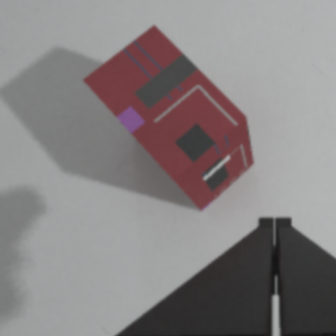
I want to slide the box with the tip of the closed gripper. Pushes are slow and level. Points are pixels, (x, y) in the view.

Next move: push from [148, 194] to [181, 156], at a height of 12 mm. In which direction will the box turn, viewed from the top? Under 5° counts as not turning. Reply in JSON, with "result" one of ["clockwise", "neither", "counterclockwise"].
{"result": "neither"}
